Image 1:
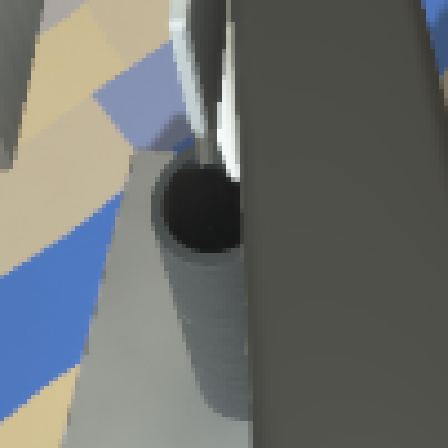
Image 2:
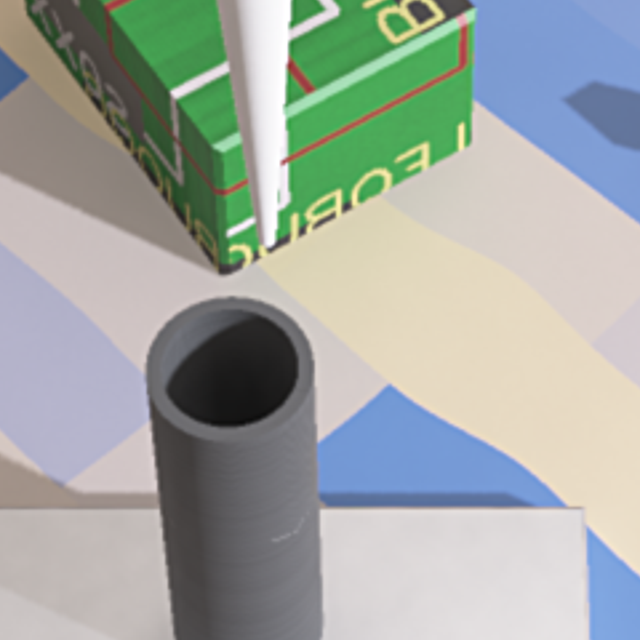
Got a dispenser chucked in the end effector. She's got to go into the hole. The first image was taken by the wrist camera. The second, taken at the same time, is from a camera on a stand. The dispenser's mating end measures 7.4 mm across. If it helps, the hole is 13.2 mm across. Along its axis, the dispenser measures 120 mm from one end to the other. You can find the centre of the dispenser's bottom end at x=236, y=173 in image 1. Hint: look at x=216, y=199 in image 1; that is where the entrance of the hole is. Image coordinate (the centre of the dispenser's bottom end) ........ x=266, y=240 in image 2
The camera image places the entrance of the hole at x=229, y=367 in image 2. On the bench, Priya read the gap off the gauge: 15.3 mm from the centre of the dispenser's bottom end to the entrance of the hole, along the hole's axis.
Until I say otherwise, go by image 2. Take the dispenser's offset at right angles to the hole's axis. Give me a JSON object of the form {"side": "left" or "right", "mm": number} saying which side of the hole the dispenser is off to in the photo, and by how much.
{"side": "right", "mm": 4.2}
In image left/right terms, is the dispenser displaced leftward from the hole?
No
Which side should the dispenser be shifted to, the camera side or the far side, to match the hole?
The camera side, 4.1 mm.
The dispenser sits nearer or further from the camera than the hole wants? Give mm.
Further, 4.1 mm.
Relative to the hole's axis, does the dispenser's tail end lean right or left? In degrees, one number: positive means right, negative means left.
0
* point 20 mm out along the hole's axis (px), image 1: x=199, y=117
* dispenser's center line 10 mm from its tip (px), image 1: x=228, y=129
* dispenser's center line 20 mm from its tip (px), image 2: x=259, y=114
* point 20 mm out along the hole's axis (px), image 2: x=221, y=252
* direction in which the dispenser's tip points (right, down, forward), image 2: [-0.01, 0.60, 0.80]
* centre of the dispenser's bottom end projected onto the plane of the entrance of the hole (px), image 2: x=271, y=328
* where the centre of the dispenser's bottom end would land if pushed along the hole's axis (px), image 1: x=246, y=233
